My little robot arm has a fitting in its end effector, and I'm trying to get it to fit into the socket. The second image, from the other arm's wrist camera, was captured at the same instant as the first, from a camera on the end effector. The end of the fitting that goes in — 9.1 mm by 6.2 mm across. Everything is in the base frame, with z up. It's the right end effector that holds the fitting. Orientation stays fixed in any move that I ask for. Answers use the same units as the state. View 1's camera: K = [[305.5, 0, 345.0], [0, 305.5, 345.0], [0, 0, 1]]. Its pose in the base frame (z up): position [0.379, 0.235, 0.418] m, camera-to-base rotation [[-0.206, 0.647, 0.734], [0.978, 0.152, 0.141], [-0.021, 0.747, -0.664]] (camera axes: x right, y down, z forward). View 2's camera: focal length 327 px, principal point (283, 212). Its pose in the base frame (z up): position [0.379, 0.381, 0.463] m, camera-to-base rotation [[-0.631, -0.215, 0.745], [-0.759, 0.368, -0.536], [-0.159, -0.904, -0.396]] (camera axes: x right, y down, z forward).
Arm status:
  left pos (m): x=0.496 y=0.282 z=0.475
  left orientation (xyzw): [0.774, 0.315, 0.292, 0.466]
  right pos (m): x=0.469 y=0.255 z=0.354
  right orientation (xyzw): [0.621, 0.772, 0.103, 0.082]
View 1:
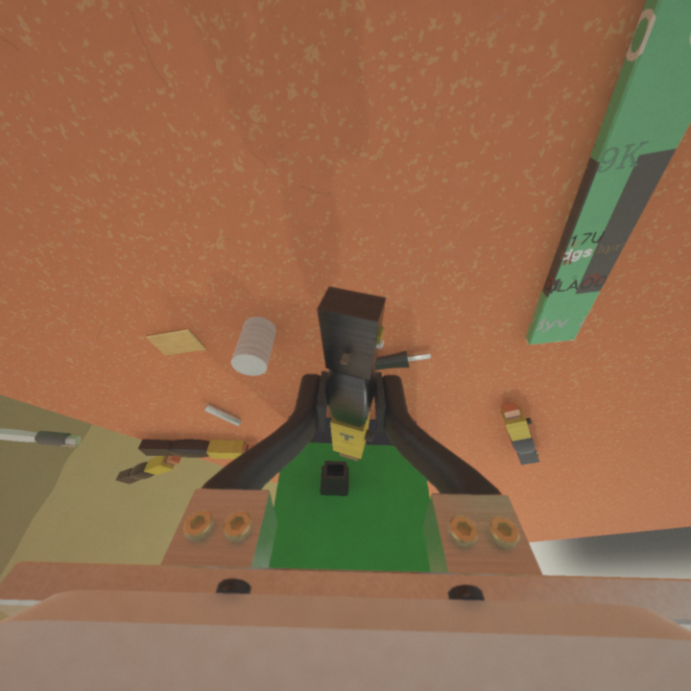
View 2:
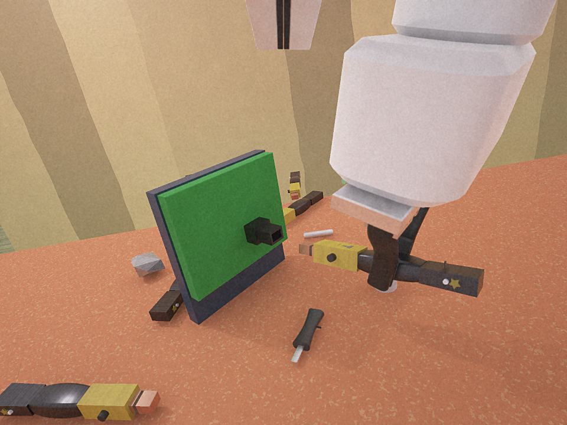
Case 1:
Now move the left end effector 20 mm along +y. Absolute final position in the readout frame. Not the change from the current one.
x=0.496 y=0.302 z=0.475
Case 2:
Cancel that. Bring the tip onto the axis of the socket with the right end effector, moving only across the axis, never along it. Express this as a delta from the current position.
x=0.001 y=-0.007 z=-0.002
